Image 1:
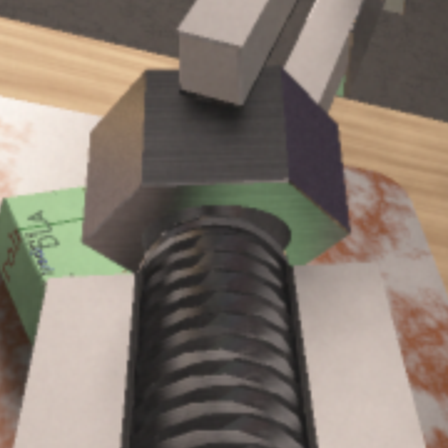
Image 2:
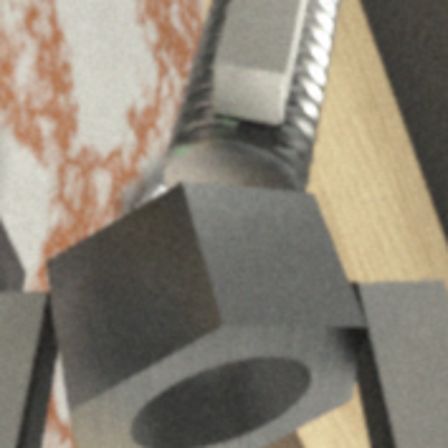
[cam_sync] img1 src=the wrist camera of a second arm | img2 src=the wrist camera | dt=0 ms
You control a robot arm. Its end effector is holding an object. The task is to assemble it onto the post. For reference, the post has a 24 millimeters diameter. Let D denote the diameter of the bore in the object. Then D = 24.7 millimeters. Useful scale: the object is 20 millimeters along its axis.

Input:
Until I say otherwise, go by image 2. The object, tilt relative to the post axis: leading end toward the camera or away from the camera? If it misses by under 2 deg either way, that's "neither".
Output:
away
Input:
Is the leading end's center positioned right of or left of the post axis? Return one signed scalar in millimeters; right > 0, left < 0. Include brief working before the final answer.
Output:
Leading end at (185, 265), post at (231, 191)
Gap along the axis ≈ 13.8 mm
Pushed straight on, it lands at (206, 184)
Its miss has a component of 26.3 px left
Scale that way ≈ 6.4 px/mm
Offset = 26.3 / 6.4 = 4.1 mm
Final answer: -4.1
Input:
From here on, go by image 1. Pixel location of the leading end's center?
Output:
(216, 239)
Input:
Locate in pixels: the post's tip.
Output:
(214, 277)
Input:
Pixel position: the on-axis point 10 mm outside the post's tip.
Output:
(213, 233)
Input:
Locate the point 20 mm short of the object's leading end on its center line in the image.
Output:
(215, 129)
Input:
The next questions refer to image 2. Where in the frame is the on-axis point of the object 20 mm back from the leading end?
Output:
(221, 403)
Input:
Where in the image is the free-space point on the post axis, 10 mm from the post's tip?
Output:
(217, 249)
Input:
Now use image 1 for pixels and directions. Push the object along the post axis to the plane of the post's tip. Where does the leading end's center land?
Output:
(218, 300)
